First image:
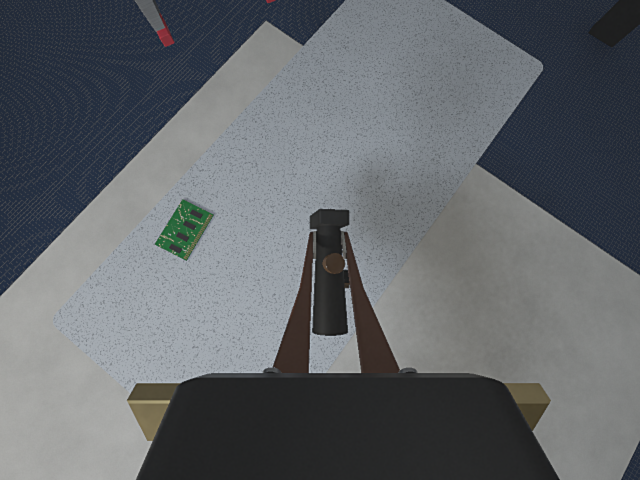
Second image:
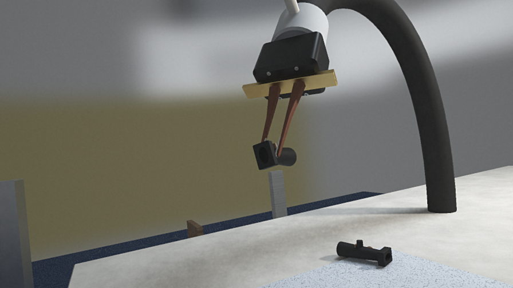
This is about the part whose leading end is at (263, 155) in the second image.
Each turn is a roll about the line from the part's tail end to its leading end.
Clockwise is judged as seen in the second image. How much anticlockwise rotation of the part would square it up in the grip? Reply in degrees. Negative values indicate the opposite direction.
-15
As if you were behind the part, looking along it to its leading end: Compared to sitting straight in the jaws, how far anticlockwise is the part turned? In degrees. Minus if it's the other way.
-15
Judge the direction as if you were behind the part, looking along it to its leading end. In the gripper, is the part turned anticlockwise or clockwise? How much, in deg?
Clockwise, 15 degrees
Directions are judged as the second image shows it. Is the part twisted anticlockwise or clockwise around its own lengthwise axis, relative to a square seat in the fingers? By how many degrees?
Anticlockwise, 15 degrees
